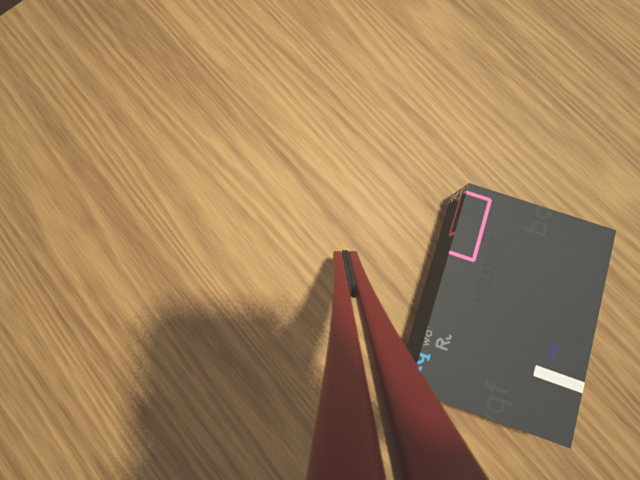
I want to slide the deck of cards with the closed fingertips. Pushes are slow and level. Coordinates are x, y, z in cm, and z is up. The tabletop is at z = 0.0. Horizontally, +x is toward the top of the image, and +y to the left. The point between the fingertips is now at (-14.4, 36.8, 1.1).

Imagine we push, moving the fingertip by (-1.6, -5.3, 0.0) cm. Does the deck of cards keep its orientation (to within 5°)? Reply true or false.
true

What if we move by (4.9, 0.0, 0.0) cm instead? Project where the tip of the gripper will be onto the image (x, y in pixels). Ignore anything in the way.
(343, 155)
